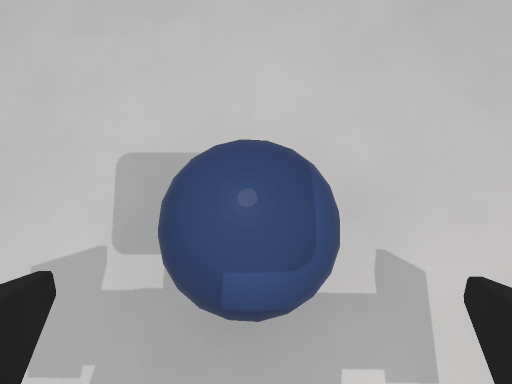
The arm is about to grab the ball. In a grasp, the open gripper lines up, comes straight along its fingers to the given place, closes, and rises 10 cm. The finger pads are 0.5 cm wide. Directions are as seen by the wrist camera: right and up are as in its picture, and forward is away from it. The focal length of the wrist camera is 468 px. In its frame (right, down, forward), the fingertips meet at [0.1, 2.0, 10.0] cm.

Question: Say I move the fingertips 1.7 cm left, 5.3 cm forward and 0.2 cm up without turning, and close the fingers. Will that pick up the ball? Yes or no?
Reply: Yes

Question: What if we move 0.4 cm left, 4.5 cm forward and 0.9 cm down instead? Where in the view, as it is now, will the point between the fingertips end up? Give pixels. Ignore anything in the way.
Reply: [246, 285]

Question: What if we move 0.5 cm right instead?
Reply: [282, 284]

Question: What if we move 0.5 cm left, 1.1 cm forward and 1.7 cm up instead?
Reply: [238, 202]

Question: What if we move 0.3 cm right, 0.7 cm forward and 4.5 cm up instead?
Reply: [270, 81]

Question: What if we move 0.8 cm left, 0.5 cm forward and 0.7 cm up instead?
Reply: [223, 249]

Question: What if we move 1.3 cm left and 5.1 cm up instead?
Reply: [200, 47]

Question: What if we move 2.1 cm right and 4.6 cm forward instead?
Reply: [324, 256]
